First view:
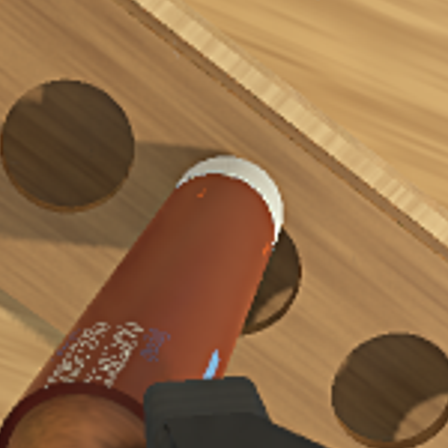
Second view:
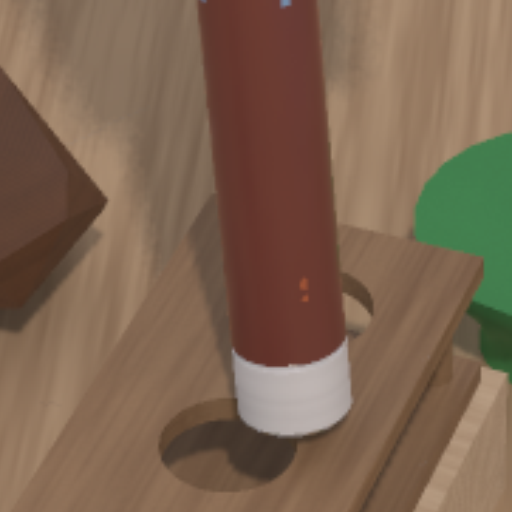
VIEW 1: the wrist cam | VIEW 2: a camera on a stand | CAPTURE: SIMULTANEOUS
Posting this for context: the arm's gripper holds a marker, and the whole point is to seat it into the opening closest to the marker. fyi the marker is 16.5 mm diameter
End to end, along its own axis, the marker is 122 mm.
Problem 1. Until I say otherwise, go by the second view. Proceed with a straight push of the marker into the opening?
No. Tilt the marker's tail end 3° to the right and 10° toward the viewer, pivoting on its leading end. Move the marker 10 mm to the left and 4 mm toward the viewer. Then guide it straight in.
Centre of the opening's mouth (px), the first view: [236, 274]
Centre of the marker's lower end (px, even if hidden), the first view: [227, 210]
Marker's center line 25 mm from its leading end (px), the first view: [202, 256]
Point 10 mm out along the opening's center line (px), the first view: [240, 293]
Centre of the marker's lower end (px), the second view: [295, 409]
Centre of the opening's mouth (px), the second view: [228, 444]
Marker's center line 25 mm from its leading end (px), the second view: [281, 258]
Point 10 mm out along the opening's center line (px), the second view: [226, 392]
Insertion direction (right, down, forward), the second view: [-0.01, 0.75, 0.66]
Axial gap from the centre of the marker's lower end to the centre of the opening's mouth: 3 mm
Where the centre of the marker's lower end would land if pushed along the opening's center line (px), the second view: [295, 422]
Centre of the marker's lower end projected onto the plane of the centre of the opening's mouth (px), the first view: [226, 206]
